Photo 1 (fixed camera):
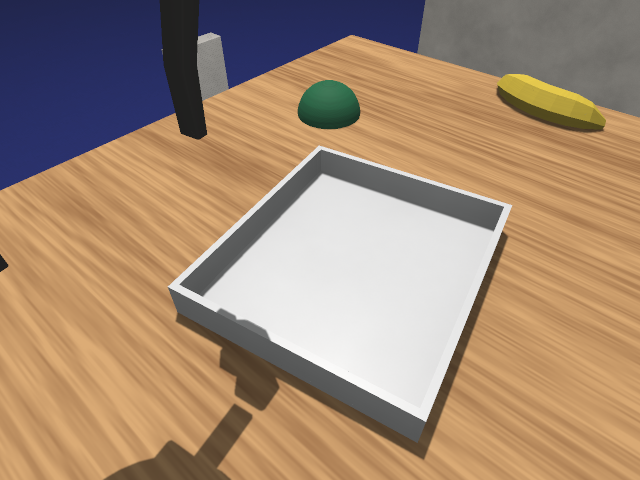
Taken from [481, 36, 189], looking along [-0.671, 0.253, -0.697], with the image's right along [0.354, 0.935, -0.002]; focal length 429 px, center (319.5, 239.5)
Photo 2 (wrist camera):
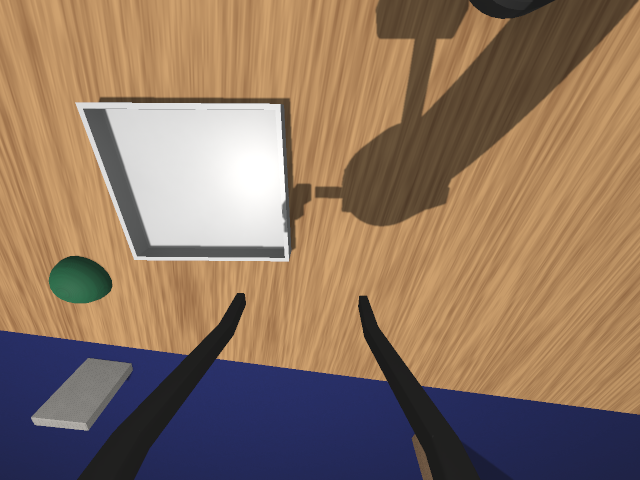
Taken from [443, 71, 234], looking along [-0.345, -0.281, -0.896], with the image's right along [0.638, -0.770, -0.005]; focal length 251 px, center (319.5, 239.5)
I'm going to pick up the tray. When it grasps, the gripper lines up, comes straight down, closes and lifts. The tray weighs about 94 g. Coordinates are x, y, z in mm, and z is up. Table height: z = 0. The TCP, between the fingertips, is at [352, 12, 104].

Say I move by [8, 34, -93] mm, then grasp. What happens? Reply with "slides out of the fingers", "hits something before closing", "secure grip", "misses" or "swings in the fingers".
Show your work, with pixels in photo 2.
Open fingertips: [246, 210] and [325, 211]
Their height above the table: 12 mm
Way in: clear.
The fingers overlap it by 10 mm from their tips.
Width at the pads: 3 mm
Once gripped, the pads press on it head-on.
Weight: about 94 g
Center of mass: [204, 188], 77 mm horizontally from the middle of where it's gripped
The pads can hold that.
Answer: secure grip
